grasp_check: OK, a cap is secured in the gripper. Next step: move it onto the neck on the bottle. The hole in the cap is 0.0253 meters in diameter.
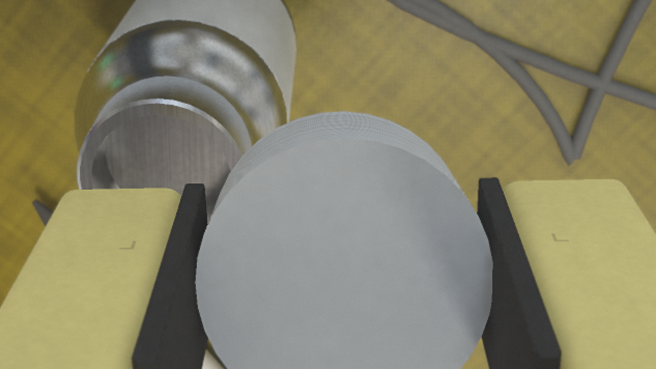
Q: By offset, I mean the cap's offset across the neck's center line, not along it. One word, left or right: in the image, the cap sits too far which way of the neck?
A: right
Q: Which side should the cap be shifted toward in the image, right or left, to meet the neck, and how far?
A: Left, 23.8 mm
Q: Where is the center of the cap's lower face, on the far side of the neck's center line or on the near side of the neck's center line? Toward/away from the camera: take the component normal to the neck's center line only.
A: Near side
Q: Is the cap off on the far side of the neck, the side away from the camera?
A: No
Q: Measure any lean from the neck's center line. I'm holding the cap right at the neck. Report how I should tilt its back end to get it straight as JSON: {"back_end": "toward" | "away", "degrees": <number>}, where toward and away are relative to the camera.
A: {"back_end": "away", "degrees": 11}
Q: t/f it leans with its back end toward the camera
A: true
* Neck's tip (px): x=161, y=181
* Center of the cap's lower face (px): x=340, y=238
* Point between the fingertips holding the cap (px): x=342, y=243
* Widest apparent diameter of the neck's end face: 166 px
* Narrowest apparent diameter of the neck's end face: 148 px
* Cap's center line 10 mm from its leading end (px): x=342, y=262
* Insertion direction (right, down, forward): [0.02, -0.44, 0.90]
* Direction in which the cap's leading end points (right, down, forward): [0.01, -0.26, 0.97]
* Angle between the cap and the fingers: 11°
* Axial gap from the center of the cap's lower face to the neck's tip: 28.2 mm
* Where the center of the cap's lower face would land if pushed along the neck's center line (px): x=338, y=148
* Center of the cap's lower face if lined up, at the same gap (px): x=127, y=275
